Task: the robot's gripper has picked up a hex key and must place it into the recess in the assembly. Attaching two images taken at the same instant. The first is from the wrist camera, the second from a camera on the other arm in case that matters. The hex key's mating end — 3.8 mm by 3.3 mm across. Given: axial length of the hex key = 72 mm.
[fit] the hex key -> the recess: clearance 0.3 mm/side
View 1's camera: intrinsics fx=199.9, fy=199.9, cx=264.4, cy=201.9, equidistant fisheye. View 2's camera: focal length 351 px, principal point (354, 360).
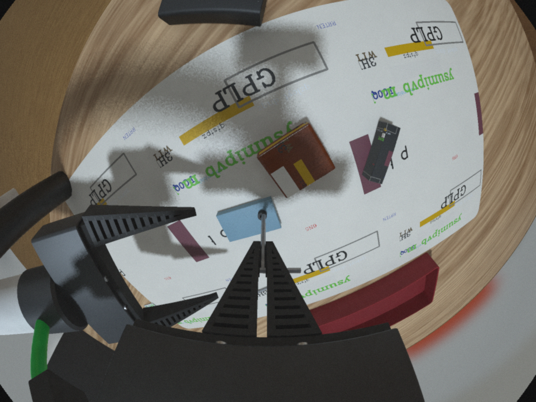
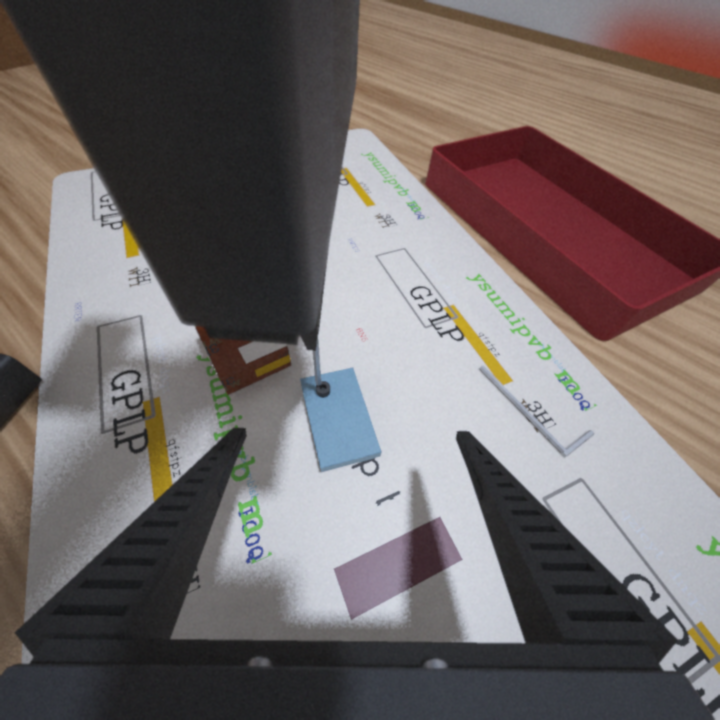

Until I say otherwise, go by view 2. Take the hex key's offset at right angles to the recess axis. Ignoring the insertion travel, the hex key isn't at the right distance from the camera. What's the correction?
Bring it closer to the camera.
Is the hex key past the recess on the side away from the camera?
Yes
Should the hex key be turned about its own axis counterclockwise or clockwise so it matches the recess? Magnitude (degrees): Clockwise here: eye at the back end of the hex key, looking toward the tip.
Can't tell exactly from this view: probably between 11° counterclockwise and 53° counterclockwise. A closer look or another angle would help.
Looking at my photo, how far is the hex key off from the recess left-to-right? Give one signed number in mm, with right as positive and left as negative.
-2.5 mm
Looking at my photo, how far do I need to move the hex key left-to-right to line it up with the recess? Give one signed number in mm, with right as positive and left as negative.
+2.5 mm
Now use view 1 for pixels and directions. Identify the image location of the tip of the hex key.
(263, 215)
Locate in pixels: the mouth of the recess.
(262, 216)
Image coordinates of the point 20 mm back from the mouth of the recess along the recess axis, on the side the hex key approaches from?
(261, 228)
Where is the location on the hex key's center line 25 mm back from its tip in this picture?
(263, 230)
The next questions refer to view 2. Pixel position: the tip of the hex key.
(318, 382)
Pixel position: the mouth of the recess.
(323, 387)
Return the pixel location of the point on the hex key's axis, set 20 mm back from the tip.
(317, 364)
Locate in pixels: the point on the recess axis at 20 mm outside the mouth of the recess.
(322, 368)
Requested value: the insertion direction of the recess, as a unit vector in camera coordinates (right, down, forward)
[-0.04, 0.56, 0.83]
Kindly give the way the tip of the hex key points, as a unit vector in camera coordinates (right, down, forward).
[-0.04, 0.56, 0.83]
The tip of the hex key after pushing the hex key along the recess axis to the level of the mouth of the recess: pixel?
(318, 384)
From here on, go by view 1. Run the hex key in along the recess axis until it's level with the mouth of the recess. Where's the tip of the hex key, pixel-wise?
(263, 214)
